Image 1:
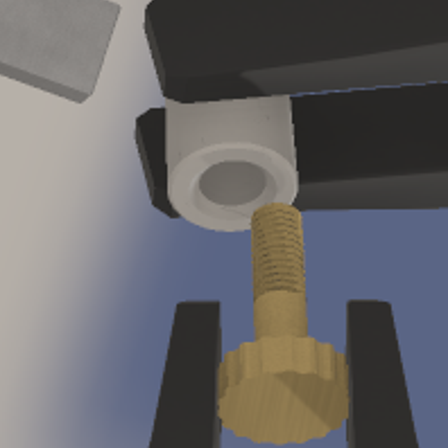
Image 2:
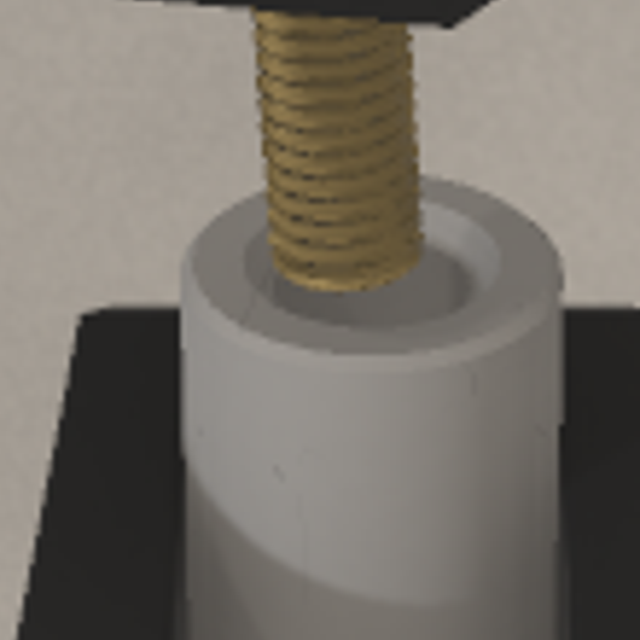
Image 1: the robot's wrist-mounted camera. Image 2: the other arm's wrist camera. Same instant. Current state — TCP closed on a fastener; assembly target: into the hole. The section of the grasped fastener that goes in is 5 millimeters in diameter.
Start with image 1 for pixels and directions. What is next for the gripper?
Swing the fastener's tail end 3.1° closer to the camera, pivoting on its tip. Move the fastener 3.9 mm left and 1.4 mm closer to the camera. Then guide it straight in.
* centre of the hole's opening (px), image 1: (232, 190)
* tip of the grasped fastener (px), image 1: (276, 217)
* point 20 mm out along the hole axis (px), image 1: (242, 358)
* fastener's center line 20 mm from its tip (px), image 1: (283, 395)
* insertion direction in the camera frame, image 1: [-0.06, -0.69, 0.72]
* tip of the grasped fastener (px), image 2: (347, 256)
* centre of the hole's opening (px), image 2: (371, 260)
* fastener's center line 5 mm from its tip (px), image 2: (337, 116)
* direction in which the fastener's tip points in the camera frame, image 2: [0.06, 0.92, 0.39]
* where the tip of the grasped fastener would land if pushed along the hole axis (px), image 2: (347, 326)
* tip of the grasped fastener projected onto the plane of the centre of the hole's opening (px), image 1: (274, 197)
